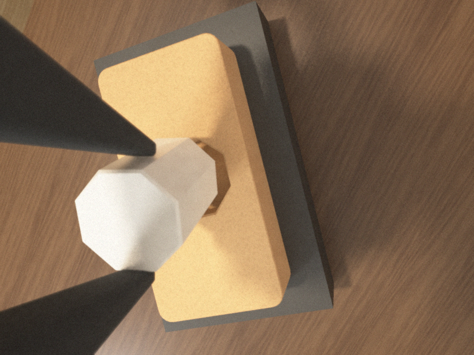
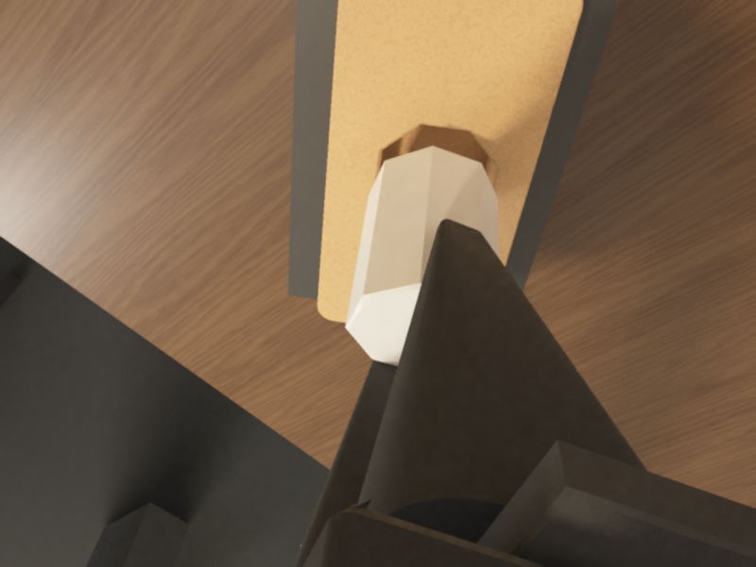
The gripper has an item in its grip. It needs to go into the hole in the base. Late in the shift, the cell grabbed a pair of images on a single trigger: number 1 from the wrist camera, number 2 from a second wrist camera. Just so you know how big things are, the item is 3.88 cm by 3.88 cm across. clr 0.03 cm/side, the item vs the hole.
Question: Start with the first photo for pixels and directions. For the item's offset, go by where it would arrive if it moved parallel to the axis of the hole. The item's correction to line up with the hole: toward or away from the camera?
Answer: Toward
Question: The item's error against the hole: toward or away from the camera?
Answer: Away
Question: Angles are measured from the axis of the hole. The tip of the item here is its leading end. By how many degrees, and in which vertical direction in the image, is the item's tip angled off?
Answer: 12° up
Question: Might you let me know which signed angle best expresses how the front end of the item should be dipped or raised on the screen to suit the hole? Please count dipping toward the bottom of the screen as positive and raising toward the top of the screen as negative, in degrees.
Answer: +12°
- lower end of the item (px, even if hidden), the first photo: (177, 177)
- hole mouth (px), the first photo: (190, 179)
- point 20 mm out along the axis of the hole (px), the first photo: (175, 183)
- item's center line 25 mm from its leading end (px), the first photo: (158, 194)
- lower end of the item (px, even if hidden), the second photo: (432, 195)
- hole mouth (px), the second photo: (435, 181)
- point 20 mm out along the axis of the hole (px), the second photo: (433, 212)
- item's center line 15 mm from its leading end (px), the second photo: (429, 228)
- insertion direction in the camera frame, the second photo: [0.10, -0.63, 0.77]
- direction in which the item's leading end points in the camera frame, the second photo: [0.11, -0.77, 0.62]
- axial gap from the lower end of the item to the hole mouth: 13.9 mm
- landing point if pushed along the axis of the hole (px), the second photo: (434, 174)
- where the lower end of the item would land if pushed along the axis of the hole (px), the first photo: (188, 174)
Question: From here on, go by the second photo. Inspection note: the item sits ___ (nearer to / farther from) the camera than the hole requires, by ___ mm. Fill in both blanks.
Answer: Nearer to, 2.7 mm
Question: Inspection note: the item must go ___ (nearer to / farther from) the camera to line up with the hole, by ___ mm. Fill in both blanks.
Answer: Farther from, 2.7 mm
